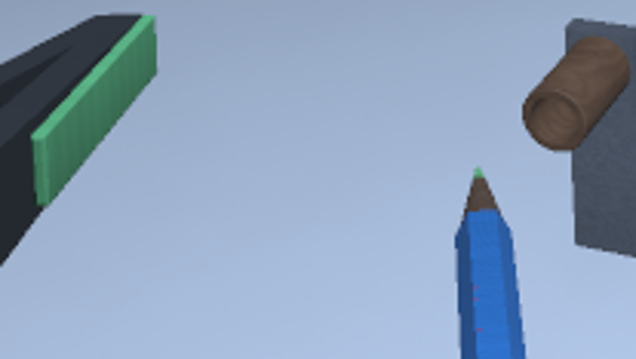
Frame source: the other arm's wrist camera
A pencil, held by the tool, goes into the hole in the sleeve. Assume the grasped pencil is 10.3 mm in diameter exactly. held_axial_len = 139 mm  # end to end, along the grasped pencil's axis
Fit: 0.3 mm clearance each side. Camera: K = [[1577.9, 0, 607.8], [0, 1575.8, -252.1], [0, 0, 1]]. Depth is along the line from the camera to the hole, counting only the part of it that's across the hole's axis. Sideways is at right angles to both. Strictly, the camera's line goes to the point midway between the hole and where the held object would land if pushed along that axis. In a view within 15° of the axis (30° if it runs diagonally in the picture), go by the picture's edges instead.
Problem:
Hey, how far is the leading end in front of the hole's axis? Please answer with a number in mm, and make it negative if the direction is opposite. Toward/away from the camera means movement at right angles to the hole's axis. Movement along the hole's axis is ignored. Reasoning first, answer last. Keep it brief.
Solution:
Leading end at [478, 169], hole at [553, 120]
Gap along the axis ≈ 30.6 mm
Pushed straight in, it lands at [542, 96]
Its miss has a component of 10.7 px toward the viewer
Scale that way ≈ 3.75 px/mm
Offset = 10.7 / 3.75 = 2.9 mm
Final answer: 2.9
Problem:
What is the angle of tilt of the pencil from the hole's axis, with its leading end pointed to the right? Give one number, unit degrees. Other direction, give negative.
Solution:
-20
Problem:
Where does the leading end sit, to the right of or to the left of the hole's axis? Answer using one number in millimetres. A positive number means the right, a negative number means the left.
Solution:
-5.2
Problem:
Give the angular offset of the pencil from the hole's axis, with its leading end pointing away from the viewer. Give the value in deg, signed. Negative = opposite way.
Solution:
22
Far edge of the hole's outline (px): [540, 136]
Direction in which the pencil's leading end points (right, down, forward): [-0.12, -0.22, 0.97]
